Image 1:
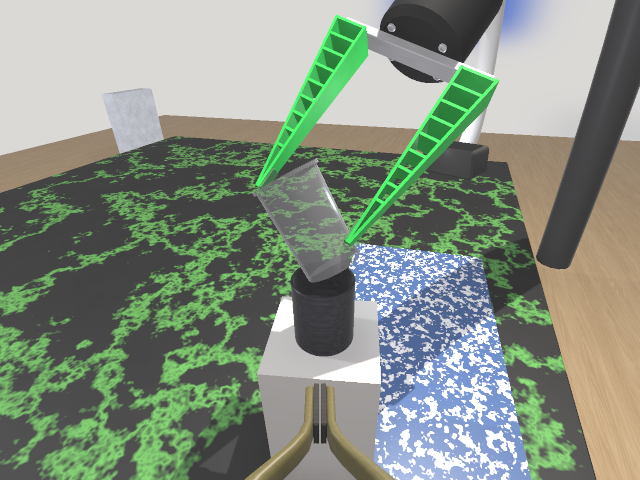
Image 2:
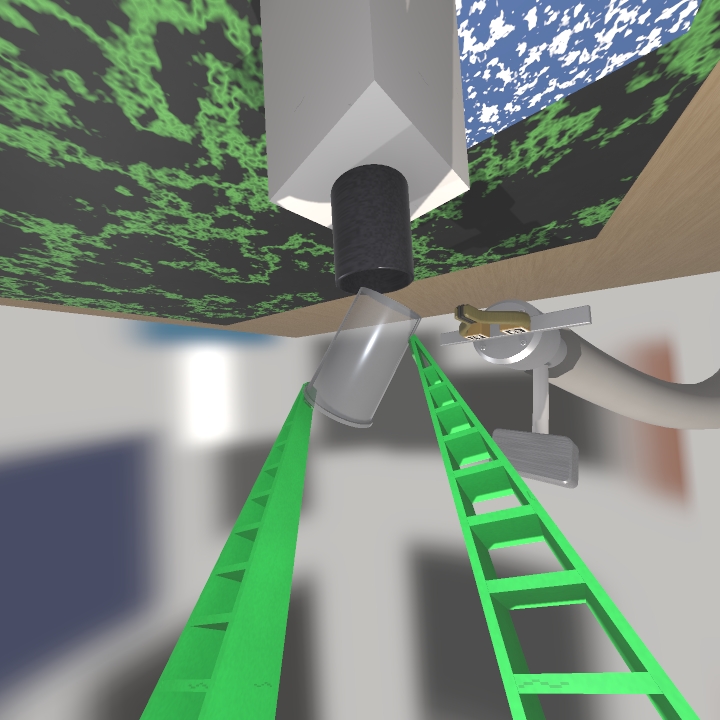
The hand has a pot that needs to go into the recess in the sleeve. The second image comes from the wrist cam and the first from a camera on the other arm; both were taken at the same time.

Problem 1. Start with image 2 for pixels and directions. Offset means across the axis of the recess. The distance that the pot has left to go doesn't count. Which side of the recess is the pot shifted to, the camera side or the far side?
The camera side, 2 mm.
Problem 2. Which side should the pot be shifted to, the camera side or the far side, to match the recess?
The far side, 2 mm.
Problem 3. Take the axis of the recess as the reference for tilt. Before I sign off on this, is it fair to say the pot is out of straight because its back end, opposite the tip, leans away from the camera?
Yes
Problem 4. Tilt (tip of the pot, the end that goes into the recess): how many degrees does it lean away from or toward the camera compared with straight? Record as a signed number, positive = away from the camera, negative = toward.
-8°
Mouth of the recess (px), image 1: (322, 278)
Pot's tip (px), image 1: (334, 266)
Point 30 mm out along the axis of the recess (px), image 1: (322, 237)
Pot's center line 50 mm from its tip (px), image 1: (294, 193)
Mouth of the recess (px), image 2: (374, 283)
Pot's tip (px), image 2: (391, 303)
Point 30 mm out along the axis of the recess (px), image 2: (378, 340)
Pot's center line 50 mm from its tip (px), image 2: (347, 387)
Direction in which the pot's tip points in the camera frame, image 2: [0.45, -0.88, -0.14]
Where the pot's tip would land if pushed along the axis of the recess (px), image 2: (389, 280)
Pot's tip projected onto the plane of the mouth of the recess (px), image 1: (334, 282)
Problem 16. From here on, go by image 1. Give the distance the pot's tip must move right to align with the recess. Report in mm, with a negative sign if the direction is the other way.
-7
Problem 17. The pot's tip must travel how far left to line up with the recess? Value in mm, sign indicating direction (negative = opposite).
7
